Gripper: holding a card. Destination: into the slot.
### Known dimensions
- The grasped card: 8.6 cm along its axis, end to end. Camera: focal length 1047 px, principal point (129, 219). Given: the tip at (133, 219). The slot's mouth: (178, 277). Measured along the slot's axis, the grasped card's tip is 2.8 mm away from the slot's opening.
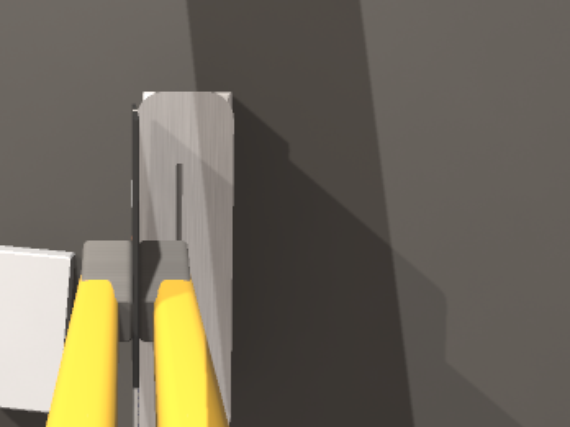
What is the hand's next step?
Tilt the card's back end 4 deg to the left, pivoting on its tip. Move the card 10.6 mm to the right and 14.3 mm toward the bottom of the picture. Then slide it straight in.
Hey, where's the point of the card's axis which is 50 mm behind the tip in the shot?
(135, 254)
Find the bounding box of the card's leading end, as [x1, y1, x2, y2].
[131, 110, 135, 324]
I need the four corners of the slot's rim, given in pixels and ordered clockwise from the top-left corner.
(176, 167), (182, 167), (181, 384), (175, 384)
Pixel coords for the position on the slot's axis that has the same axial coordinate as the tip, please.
(178, 279)
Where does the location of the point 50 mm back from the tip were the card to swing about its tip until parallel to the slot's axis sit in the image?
(116, 245)
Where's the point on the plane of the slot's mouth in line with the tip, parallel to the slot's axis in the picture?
(134, 217)
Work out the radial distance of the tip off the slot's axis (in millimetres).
17.8 mm
